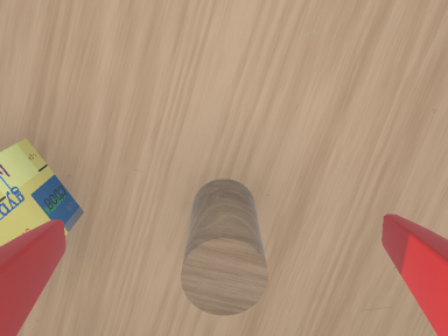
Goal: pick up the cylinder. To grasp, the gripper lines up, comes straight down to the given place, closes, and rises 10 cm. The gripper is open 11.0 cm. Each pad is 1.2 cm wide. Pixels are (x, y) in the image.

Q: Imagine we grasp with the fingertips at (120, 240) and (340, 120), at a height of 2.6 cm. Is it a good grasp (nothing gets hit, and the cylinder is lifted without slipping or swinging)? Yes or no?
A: No
